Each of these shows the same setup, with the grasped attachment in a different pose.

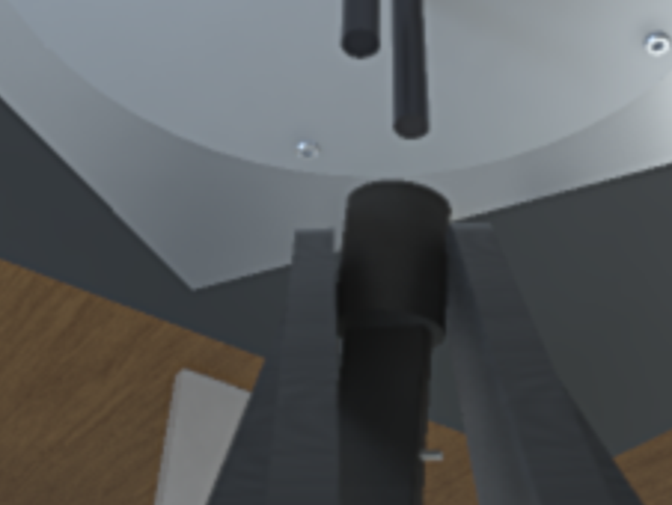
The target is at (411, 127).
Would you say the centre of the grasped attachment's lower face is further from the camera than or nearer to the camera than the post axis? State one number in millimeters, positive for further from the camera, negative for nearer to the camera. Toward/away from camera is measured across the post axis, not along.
2.9

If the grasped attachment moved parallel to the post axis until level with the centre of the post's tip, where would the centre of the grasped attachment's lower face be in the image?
(397, 141)

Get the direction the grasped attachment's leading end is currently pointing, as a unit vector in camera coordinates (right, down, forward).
[0.10, -0.80, 0.59]

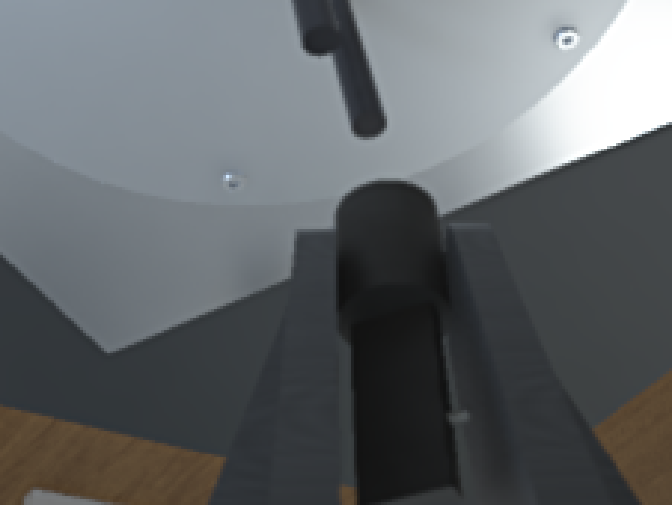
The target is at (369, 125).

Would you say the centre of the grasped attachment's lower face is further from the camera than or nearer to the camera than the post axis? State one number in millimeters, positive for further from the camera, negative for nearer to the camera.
5.6

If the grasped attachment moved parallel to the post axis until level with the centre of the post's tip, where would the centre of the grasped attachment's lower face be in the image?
(369, 153)

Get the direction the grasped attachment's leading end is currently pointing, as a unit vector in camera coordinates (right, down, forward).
[-0.03, -0.60, 0.80]

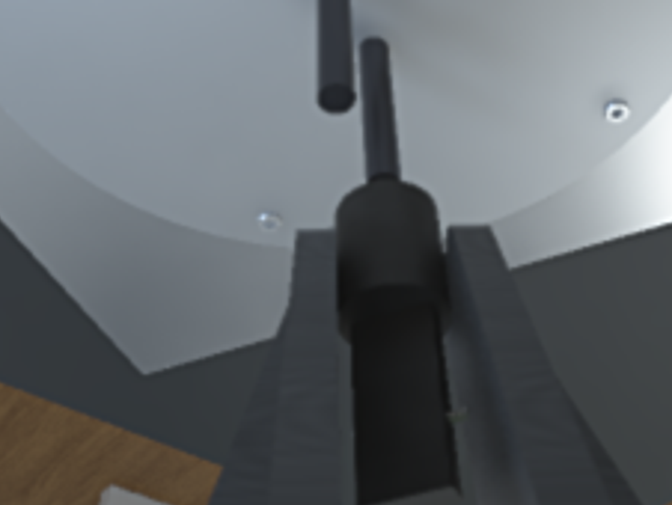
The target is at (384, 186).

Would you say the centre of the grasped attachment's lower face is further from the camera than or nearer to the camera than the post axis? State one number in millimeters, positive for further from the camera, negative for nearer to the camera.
0.0

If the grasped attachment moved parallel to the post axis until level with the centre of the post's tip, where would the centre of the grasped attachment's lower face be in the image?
(384, 186)

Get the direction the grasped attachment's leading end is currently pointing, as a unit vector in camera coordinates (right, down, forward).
[-0.03, -0.60, 0.80]

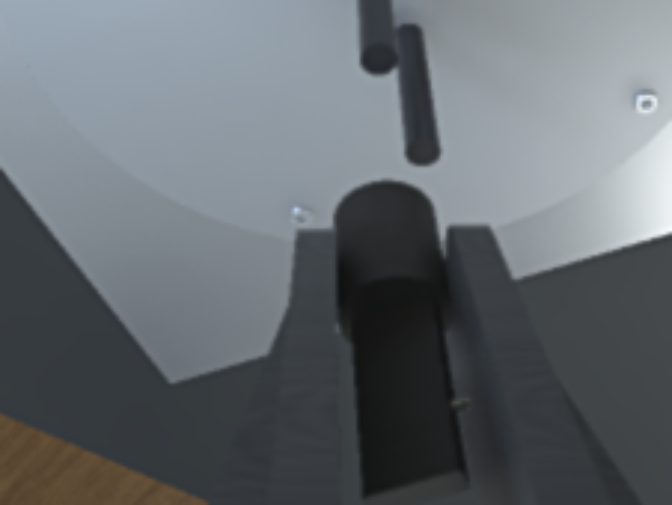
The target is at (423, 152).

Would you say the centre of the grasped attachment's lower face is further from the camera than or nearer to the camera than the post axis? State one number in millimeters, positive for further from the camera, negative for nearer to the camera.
2.6

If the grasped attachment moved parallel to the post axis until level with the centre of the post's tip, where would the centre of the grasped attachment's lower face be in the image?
(380, 170)

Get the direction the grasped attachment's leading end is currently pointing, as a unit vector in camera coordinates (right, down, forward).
[-0.06, -0.55, 0.83]

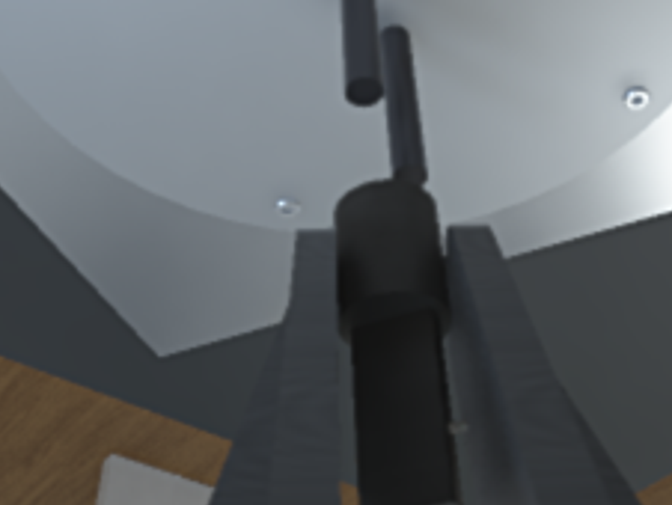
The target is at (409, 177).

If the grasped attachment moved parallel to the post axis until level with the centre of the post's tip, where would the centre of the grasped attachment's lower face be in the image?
(382, 178)

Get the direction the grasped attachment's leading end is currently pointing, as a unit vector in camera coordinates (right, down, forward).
[-0.05, -0.67, 0.74]

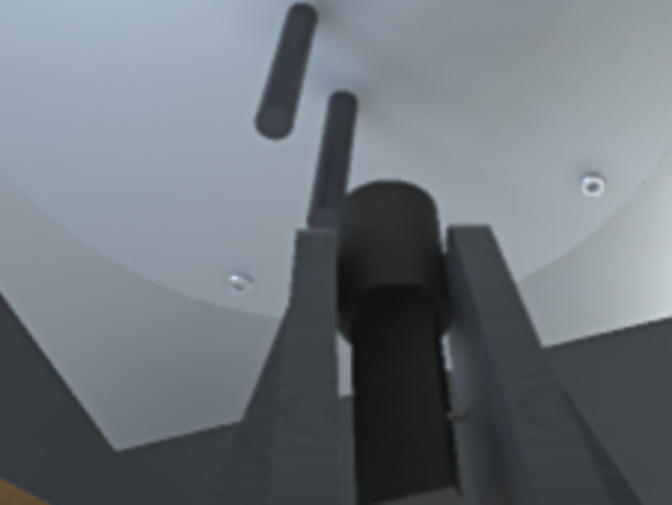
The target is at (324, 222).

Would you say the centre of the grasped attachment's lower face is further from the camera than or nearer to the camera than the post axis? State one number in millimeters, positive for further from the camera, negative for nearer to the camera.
-3.6

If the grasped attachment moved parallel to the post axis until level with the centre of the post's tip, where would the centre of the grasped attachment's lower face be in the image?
(386, 209)

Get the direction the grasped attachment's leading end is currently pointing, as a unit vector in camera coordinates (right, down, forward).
[-0.03, -0.60, 0.80]

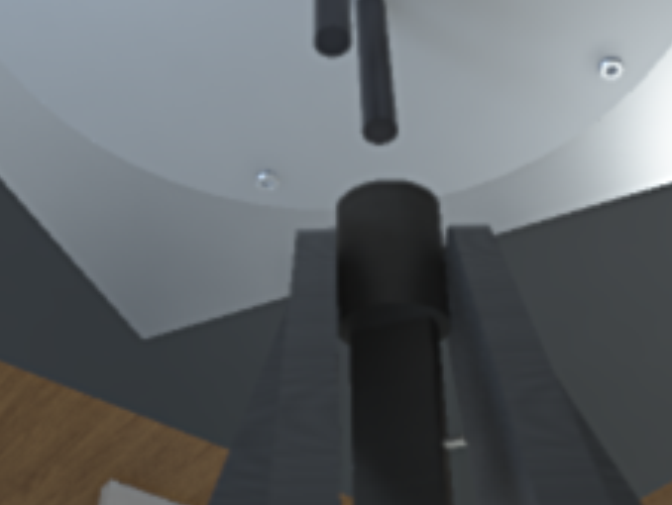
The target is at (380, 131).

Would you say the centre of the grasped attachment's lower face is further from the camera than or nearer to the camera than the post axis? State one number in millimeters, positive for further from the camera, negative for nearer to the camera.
3.3

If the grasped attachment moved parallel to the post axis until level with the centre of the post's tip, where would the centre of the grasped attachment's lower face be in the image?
(382, 147)

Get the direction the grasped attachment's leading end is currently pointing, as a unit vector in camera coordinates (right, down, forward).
[-0.02, -0.75, 0.66]

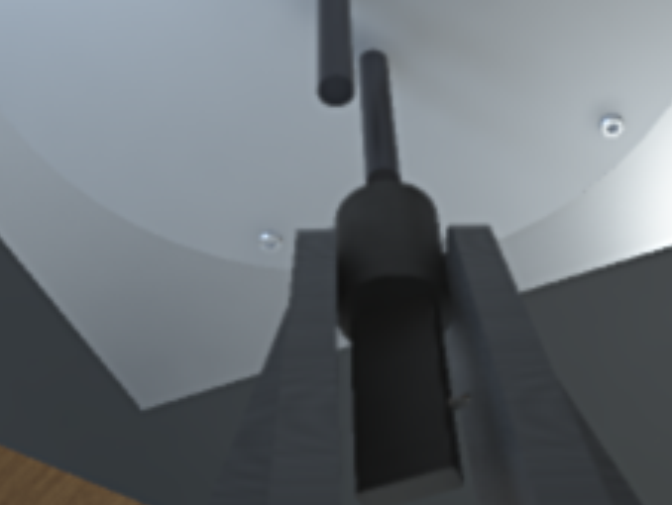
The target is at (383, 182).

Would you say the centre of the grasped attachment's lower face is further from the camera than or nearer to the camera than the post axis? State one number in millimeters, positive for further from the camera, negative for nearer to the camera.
0.0

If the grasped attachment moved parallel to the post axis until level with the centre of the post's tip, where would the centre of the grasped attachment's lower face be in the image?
(383, 182)

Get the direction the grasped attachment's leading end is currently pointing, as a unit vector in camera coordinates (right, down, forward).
[-0.03, -0.53, 0.85]
